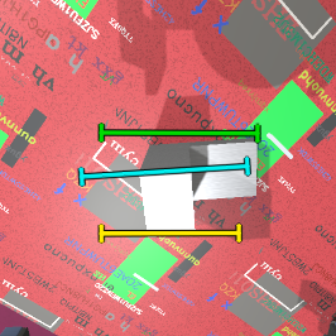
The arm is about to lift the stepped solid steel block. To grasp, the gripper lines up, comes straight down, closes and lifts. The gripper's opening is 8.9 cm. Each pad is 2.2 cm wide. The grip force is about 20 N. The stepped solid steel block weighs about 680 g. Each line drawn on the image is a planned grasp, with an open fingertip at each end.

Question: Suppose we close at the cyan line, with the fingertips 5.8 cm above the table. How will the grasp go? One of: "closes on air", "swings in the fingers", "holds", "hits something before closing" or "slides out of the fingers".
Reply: holds
